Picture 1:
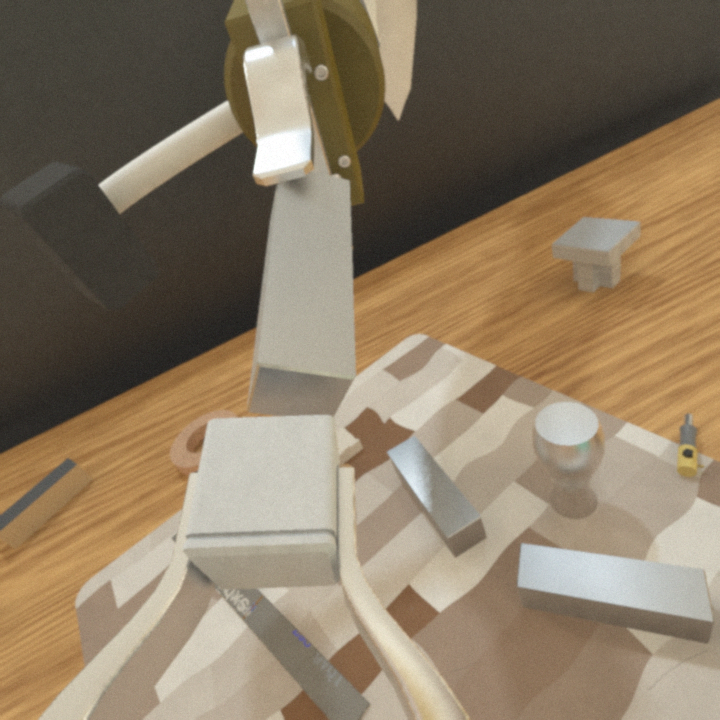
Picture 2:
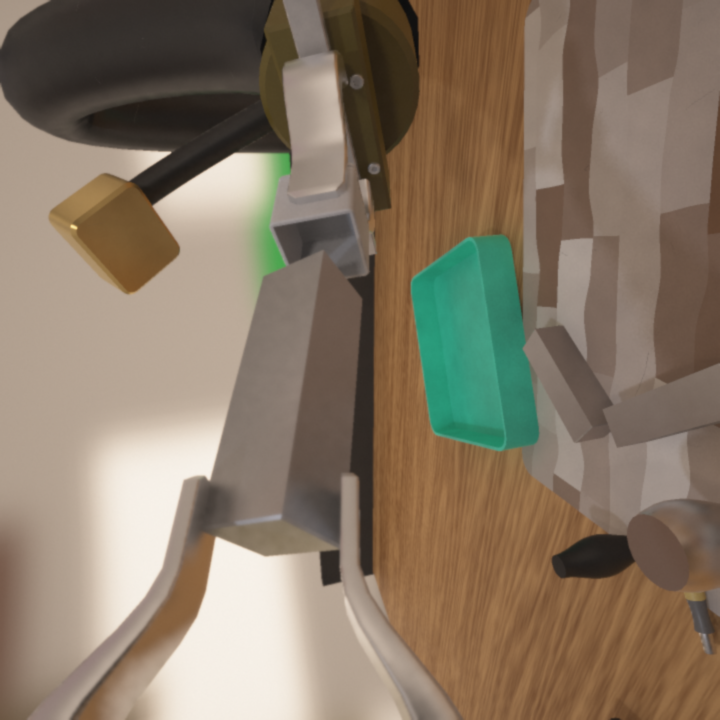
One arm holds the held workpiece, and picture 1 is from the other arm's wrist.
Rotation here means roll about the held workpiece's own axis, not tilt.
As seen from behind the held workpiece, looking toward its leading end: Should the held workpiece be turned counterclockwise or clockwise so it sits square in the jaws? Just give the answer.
Clockwise

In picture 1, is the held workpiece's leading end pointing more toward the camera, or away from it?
Toward

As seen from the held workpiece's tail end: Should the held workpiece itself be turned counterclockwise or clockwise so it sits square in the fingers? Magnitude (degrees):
Clockwise, 29.8 degrees
